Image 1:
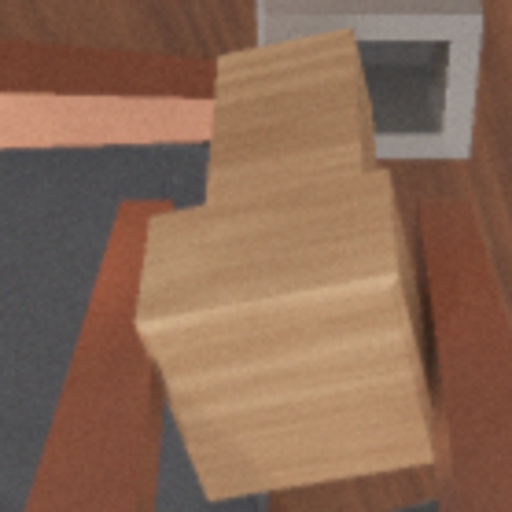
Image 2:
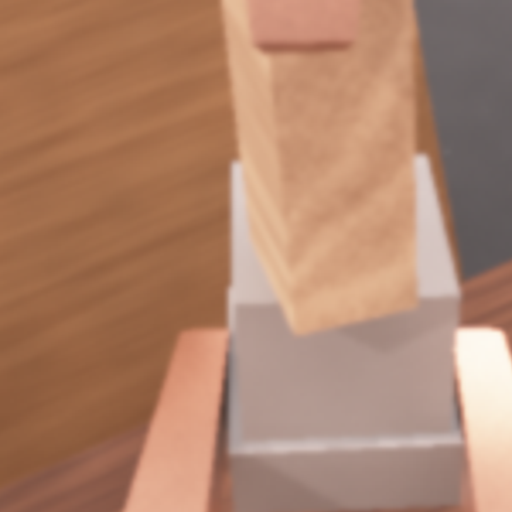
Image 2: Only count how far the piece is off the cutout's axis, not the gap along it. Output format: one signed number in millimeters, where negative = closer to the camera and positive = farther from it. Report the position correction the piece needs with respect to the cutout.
10.4
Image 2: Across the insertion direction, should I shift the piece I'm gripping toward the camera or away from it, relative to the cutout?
I should shift it away from the camera.
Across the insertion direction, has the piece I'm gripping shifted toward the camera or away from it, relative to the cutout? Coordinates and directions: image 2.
It has shifted toward the camera.
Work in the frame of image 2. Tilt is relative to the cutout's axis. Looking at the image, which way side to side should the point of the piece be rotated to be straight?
Left
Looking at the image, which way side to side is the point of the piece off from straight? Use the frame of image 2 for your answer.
Right
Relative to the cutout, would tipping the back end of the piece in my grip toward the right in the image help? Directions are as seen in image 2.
Yes
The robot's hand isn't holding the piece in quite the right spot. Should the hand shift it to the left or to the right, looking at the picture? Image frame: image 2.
It should shift it to the right.
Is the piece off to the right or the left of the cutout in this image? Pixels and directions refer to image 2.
The left
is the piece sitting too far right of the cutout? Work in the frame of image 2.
no
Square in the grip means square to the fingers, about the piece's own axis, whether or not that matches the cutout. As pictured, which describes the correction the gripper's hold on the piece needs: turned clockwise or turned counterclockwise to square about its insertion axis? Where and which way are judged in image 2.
It needs to be turned clockwise.
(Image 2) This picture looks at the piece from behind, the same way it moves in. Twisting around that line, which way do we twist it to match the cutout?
Clockwise.
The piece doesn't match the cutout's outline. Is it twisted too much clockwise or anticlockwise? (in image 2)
anticlockwise
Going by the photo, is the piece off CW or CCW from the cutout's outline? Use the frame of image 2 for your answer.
It's off 14° CCW.
